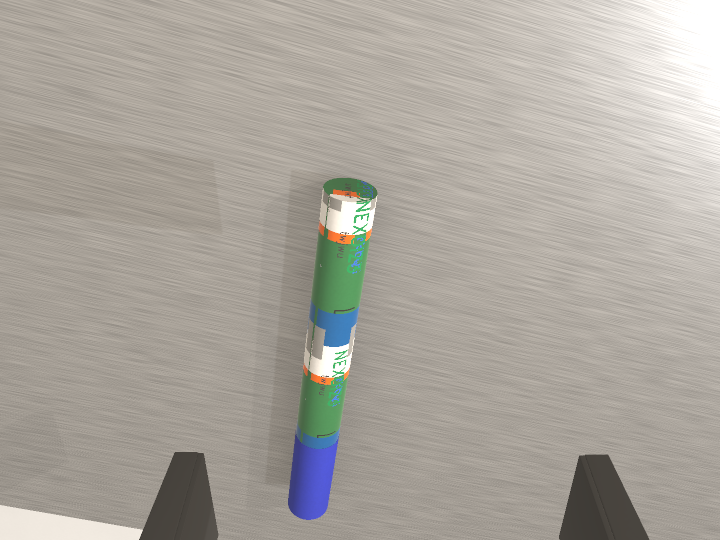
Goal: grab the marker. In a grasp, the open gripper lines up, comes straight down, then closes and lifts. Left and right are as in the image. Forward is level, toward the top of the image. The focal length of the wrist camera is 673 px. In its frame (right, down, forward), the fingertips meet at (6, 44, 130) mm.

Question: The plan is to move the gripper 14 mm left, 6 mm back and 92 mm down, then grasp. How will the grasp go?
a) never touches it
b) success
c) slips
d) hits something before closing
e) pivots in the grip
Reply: b

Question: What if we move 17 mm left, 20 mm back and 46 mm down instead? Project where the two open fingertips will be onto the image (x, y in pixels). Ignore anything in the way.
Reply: (189, 403) and (447, 404)

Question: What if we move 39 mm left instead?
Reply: (11, 493) and (365, 496)

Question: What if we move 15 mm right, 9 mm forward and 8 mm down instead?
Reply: (292, 432) and (643, 434)
